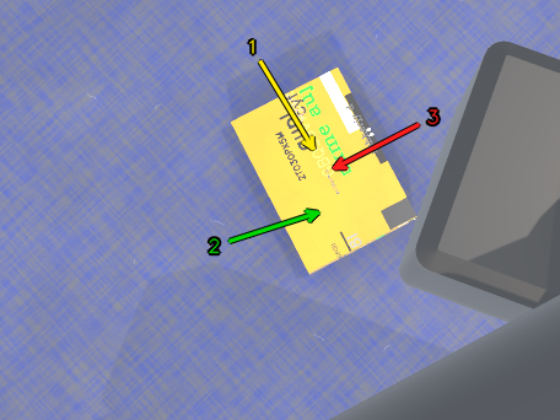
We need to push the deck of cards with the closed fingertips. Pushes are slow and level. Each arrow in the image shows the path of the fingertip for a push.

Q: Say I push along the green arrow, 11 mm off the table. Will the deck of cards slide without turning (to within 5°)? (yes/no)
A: no
